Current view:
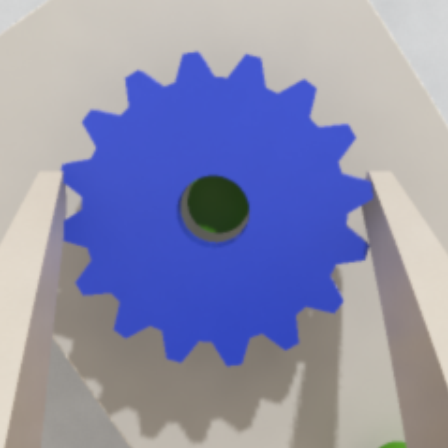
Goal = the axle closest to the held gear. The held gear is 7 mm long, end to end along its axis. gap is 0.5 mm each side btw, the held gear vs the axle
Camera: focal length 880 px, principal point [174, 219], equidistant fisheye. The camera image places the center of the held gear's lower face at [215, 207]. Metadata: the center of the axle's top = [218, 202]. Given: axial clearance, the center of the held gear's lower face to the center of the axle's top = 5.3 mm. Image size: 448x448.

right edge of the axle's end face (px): [249, 202]
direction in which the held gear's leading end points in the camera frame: [0.10, -0.12, 0.99]
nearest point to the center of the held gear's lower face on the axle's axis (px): [218, 205]
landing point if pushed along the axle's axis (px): [215, 204]

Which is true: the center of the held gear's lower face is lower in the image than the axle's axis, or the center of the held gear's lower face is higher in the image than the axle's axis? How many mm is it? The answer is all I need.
0 mm
